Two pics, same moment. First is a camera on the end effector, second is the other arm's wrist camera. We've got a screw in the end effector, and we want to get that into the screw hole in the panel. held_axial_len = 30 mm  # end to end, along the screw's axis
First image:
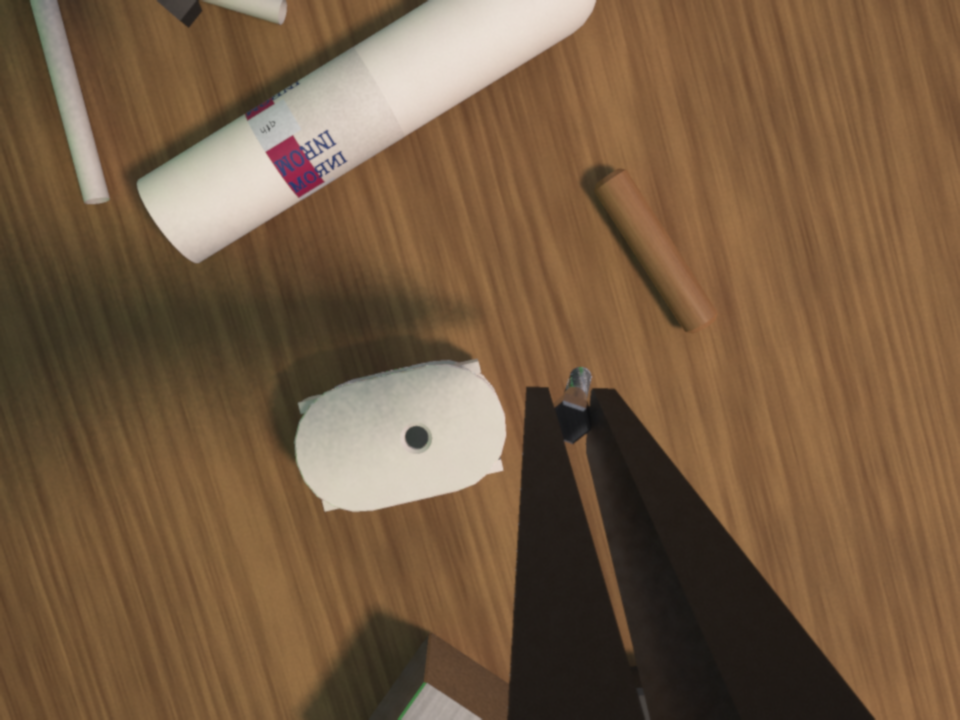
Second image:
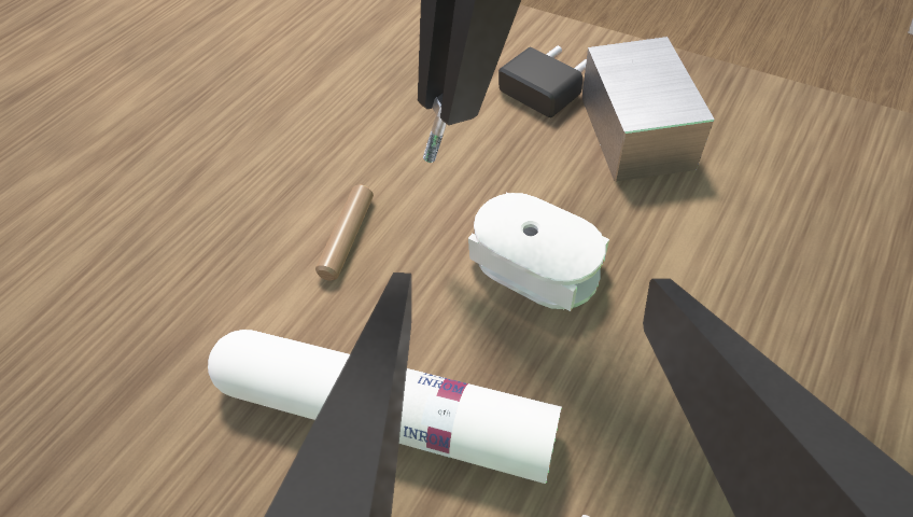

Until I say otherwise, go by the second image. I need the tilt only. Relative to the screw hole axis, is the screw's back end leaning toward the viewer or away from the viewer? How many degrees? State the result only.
1° toward
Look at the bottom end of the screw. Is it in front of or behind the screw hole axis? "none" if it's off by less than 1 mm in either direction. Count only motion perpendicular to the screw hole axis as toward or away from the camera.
Behind
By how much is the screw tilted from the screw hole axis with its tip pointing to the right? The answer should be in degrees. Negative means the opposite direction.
-18
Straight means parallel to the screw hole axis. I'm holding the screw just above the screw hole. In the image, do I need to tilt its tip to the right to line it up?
Yes
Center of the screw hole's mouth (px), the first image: (416, 438)
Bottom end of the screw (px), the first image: (580, 376)
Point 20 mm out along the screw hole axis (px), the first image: (411, 451)
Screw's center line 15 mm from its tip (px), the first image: (574, 398)
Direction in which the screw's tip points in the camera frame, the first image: [0.21, -0.28, 0.94]
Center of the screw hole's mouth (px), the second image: (530, 228)
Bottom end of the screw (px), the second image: (429, 158)
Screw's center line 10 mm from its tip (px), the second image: (434, 140)
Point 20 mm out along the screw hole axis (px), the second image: (532, 195)
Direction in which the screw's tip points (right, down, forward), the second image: [-0.25, 0.56, 0.79]
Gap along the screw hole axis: 25.6 mm
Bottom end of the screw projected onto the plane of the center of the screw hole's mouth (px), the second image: (435, 201)
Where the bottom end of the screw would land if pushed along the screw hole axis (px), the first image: (565, 369)
